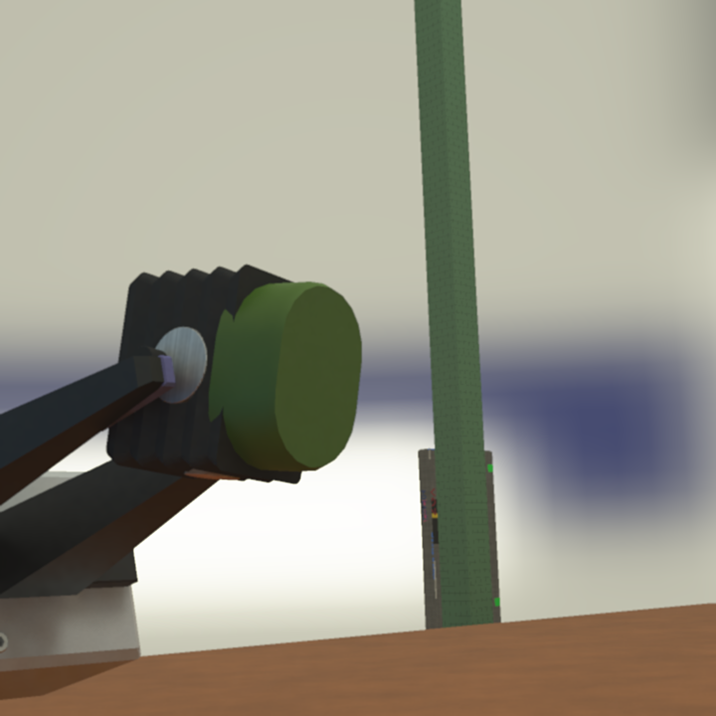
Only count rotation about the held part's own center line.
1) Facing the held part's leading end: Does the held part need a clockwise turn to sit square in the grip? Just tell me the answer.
no
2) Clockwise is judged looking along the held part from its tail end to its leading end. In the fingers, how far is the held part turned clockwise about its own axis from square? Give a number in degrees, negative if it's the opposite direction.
-7
